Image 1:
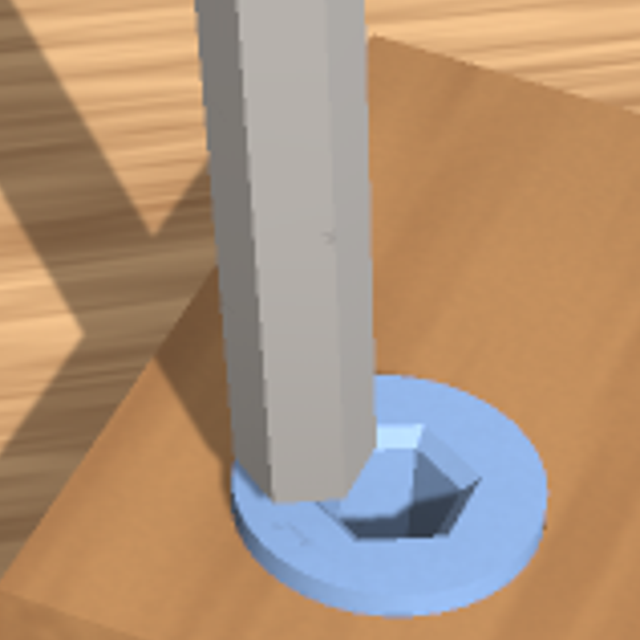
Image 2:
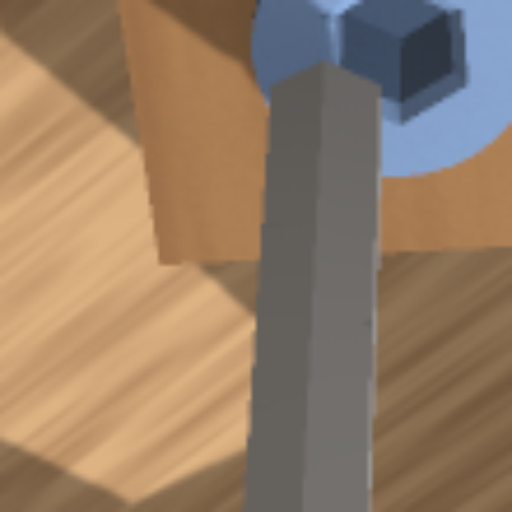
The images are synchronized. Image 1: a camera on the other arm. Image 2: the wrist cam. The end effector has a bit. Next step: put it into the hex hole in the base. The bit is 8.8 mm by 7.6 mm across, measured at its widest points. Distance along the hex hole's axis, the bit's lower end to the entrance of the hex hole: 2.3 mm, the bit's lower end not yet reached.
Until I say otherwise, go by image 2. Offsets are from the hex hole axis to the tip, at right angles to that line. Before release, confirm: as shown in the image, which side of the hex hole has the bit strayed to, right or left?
Left

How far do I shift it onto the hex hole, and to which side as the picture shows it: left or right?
4 mm to the right

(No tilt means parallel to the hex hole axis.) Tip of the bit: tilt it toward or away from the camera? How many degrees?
Away, 11°

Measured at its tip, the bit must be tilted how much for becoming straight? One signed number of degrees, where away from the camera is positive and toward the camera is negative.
+11°

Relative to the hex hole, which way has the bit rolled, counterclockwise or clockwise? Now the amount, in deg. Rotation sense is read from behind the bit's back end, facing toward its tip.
Clockwise, 4°

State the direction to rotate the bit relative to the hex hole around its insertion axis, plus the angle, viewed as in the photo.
counterclockwise, 4°

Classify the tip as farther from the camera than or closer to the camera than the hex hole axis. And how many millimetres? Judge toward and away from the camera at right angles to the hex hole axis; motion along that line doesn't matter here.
Farther, 3 mm
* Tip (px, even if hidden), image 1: (305, 456)
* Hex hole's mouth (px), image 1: (390, 481)
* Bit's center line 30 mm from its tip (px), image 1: (285, 106)
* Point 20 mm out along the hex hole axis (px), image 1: (414, 222)
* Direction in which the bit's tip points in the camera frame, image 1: [0.04, 0.47, 0.88]
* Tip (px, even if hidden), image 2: (327, 105)
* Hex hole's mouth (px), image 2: (393, 51)
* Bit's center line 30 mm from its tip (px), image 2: (312, 418)
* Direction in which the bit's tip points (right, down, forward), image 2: [0.00, -0.81, 0.59]
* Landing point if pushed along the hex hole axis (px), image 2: (328, 88)
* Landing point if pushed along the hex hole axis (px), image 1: (303, 484)
